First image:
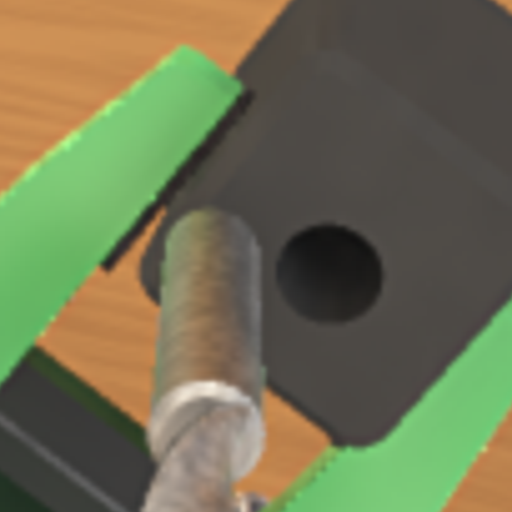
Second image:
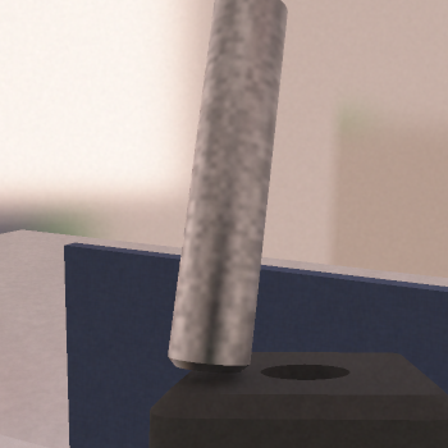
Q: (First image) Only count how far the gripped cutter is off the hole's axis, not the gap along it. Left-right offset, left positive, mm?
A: 10 mm
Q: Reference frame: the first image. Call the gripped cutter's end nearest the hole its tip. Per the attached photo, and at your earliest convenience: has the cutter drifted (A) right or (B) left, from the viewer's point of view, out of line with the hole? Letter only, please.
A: B
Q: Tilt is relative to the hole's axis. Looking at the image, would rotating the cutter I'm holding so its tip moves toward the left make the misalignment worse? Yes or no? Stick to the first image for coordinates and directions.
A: Yes
